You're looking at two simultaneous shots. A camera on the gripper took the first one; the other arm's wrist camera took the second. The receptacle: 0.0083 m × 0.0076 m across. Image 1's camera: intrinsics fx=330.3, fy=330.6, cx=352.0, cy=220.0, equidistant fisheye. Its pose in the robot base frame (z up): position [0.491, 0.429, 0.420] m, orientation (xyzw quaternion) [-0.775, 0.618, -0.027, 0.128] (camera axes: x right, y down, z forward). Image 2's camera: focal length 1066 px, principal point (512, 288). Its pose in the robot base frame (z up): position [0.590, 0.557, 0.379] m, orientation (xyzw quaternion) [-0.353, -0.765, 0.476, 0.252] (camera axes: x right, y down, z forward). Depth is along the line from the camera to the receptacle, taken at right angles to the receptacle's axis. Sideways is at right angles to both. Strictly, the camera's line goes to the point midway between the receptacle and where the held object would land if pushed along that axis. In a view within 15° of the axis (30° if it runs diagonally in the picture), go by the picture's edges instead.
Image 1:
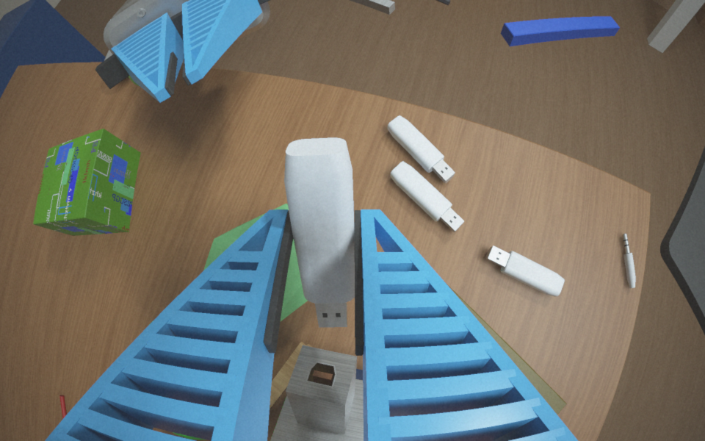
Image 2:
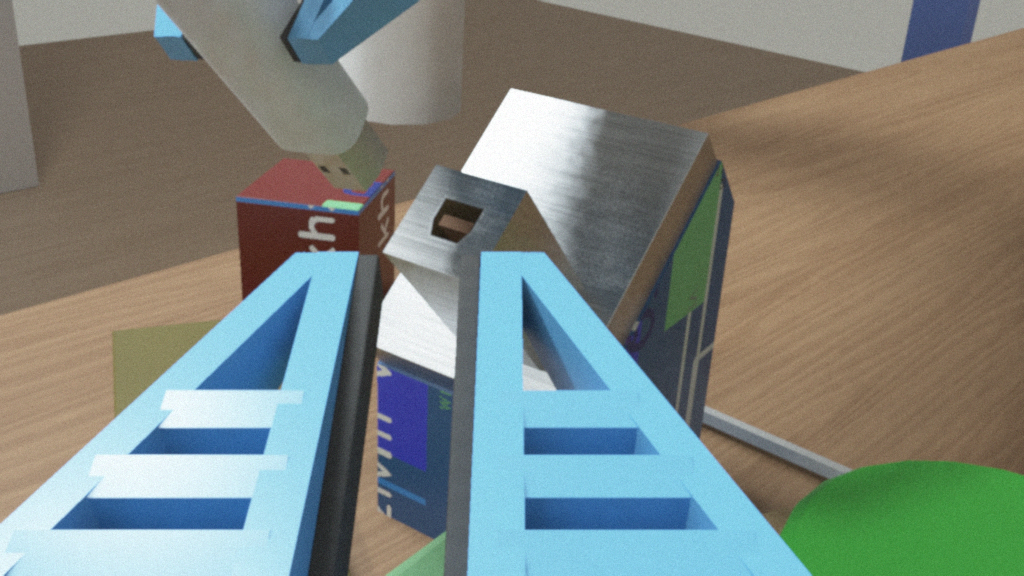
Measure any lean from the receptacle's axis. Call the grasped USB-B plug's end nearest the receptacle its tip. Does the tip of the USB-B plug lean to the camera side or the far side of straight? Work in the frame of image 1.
It leans to the camera side, by 2°.

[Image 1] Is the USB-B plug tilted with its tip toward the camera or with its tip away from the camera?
It's tilted 2° with its tip toward the camera.

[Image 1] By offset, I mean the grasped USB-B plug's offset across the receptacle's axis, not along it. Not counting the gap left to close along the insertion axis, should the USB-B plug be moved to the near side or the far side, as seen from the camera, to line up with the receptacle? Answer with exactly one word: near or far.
near

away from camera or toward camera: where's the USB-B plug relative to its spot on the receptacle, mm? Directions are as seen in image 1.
away from camera, 5.8 mm

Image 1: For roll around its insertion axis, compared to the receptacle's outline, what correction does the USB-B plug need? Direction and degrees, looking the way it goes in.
Clockwise 12°

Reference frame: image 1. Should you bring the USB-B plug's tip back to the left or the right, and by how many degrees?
The left, 3°

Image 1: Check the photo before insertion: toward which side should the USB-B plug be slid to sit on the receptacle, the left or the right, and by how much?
The left, 4.6 mm

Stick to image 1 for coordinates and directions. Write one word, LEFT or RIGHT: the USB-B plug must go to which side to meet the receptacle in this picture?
LEFT

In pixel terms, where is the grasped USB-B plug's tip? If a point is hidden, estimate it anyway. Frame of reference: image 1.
(333, 317)

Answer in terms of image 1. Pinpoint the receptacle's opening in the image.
(322, 373)

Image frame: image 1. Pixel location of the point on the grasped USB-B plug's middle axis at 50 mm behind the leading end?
(316, 153)

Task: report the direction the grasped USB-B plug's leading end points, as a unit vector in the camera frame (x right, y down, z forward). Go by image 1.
[0.03, 0.82, 0.57]

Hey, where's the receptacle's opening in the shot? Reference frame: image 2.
(454, 221)

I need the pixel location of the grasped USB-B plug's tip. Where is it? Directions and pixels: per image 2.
(358, 170)

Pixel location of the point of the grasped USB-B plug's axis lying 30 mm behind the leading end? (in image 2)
(262, 44)

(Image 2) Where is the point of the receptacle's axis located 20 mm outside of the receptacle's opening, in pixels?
(405, 153)

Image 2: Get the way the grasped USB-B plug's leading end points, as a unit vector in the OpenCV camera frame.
[0.29, 0.44, 0.85]

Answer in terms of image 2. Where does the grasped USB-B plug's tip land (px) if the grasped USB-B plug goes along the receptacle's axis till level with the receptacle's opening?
(422, 250)

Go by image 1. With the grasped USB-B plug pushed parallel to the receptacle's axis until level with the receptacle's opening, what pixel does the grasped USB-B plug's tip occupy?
(334, 358)
